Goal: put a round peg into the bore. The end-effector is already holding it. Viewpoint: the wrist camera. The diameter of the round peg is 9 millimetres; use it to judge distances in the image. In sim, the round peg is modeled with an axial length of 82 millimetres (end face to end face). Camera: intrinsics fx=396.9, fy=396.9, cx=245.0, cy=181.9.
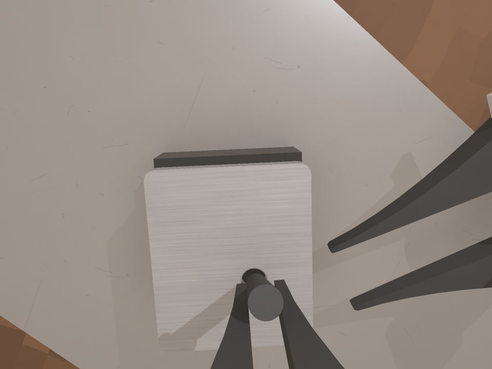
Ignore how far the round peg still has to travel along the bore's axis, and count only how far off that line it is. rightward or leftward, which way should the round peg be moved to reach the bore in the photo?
leftward
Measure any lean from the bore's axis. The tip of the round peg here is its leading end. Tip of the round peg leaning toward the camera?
No
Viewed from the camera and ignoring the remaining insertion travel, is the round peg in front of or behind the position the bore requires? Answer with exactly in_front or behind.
in_front
